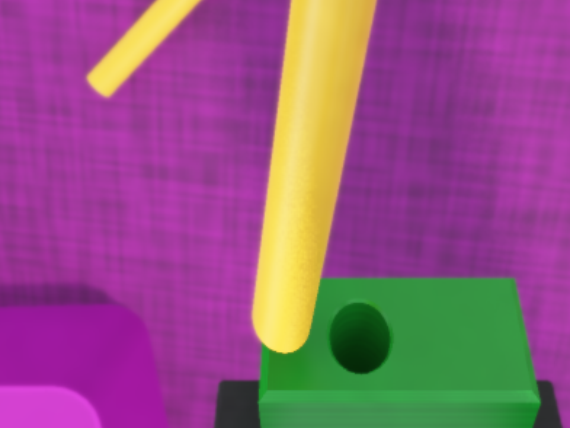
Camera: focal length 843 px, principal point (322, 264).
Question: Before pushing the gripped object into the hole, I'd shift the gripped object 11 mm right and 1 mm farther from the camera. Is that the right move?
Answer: Not yet. Tilt the gripped object's rear end 8° left and 2° closer to the camera, pivoting on its tip. Roll it 6° clockwise, as seen from its rear end. Then make that move, and push it straight in.
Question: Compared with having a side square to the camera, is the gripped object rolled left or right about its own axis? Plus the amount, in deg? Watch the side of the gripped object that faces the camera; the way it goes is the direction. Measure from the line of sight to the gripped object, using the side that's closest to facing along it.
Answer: 11° right
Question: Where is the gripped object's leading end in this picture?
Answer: (281, 317)
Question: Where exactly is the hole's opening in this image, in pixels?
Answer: (359, 334)
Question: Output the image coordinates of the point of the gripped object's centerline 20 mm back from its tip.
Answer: (298, 211)
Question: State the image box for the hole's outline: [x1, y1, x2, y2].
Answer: [329, 301, 390, 371]
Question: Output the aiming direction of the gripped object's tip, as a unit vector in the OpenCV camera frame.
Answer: [-0.14, 0.70, 0.70]
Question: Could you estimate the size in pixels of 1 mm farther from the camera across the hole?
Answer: 5.4
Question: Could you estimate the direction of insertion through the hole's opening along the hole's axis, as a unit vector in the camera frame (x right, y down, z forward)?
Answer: [0.00, 0.68, 0.73]
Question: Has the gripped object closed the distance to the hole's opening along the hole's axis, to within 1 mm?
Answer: No
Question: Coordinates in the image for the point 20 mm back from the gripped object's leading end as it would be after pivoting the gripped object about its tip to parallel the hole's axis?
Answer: (275, 214)
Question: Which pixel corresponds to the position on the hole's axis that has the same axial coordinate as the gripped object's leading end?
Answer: (361, 309)
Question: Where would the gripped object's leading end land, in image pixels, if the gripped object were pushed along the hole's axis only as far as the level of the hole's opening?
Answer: (282, 342)
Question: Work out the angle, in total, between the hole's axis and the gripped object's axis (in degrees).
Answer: 8
